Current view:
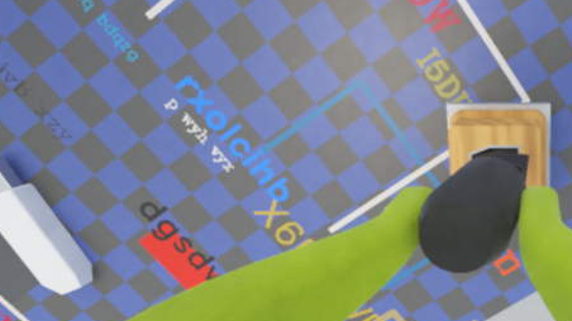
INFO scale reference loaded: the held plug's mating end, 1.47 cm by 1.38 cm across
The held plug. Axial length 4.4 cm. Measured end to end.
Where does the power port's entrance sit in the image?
(495, 171)

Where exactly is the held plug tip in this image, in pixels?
(500, 178)

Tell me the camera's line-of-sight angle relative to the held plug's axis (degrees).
17.1

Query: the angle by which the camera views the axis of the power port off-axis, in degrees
16.6

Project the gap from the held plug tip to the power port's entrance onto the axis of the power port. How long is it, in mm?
22.2 mm

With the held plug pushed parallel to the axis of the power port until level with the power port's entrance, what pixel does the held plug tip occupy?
(505, 157)

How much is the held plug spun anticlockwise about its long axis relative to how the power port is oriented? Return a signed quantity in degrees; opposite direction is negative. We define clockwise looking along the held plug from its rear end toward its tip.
-7.3

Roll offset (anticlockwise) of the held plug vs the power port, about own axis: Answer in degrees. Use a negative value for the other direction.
-7.3

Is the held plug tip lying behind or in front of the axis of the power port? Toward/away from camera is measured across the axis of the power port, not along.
In front

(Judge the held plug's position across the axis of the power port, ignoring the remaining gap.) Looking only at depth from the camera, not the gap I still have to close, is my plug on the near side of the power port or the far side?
It's on the near side.

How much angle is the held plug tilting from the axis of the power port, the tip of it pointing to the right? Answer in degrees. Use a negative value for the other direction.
+6.2

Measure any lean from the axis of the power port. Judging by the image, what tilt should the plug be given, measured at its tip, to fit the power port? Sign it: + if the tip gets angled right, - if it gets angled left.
-6.2°

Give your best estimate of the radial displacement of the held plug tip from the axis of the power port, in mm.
5.6
